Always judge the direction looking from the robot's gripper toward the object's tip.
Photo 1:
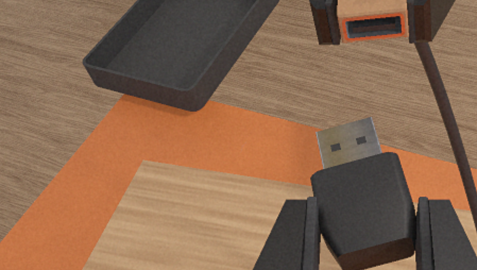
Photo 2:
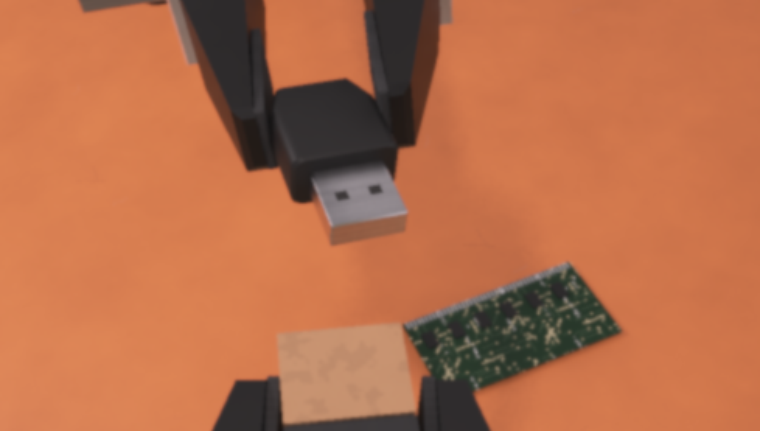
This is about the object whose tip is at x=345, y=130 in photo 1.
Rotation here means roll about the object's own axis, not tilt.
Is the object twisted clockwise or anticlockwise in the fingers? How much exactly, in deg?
9.6° anticlockwise
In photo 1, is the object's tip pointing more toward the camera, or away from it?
Away
